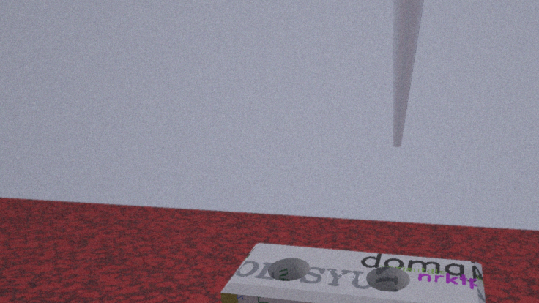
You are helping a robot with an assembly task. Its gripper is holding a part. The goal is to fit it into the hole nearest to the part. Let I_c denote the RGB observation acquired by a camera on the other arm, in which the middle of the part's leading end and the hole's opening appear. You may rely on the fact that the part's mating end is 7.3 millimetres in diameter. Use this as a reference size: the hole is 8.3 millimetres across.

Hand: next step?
Swing the part's back end 3.5° left, pivoting on its tip. Shift the part 1.3 mm left and 3.5 mm towards the camera. Then push it straight in.
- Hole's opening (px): [388, 278]
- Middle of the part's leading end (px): [396, 145]
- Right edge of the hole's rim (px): [410, 279]
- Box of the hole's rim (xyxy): [366, 266, 409, 291]
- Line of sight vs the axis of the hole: 56.7°
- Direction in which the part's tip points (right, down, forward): [-0.04, 0.93, 0.35]
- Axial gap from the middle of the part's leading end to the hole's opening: 25.4 mm
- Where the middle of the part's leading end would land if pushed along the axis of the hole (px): [394, 268]
